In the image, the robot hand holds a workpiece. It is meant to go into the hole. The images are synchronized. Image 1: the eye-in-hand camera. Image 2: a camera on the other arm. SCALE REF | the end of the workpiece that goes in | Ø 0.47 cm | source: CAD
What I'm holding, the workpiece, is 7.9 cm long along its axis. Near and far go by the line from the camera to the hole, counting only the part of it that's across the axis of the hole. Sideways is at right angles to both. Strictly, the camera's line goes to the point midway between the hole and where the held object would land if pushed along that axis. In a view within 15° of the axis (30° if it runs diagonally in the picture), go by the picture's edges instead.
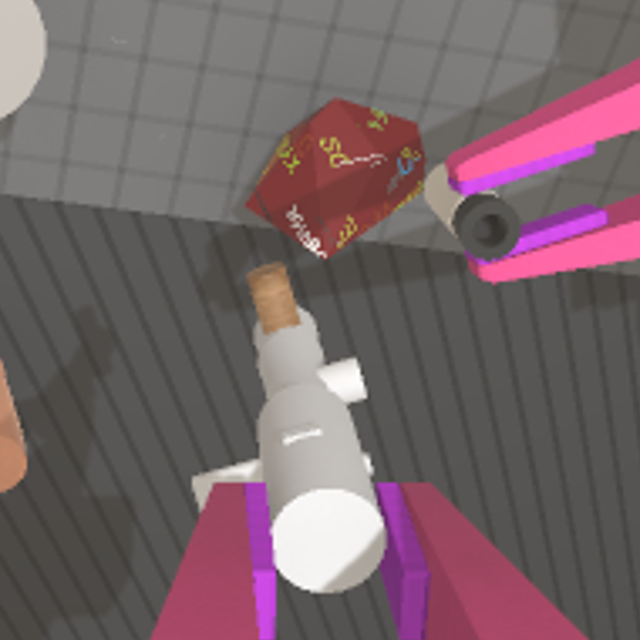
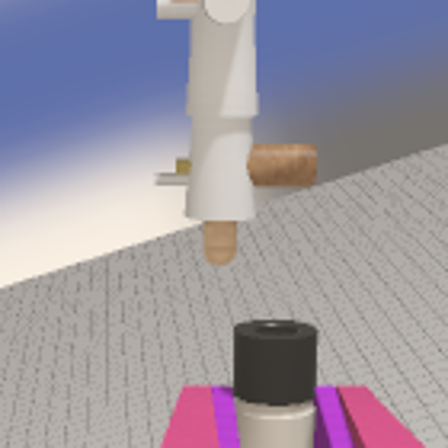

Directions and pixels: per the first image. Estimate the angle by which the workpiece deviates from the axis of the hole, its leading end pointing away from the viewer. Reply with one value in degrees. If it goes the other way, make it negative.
0
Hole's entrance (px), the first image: (490, 231)
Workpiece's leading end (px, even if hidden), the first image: (283, 323)
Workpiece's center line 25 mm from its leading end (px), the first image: (293, 373)
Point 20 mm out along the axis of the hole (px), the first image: (520, 262)
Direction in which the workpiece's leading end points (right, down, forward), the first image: [0.01, -0.39, 0.92]
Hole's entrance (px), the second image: (275, 329)
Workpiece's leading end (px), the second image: (219, 262)
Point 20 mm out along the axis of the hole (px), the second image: (280, 144)
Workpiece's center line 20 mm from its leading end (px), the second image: (221, 113)
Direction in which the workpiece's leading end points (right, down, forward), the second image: [0.00, 0.96, 0.28]
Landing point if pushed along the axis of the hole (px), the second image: (219, 268)
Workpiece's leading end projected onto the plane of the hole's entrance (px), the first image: (283, 322)

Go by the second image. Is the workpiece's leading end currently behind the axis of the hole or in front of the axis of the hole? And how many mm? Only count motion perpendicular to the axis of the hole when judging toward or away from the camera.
34 mm behind

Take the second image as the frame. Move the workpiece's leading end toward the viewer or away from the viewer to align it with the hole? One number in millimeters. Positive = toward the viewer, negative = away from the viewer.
34
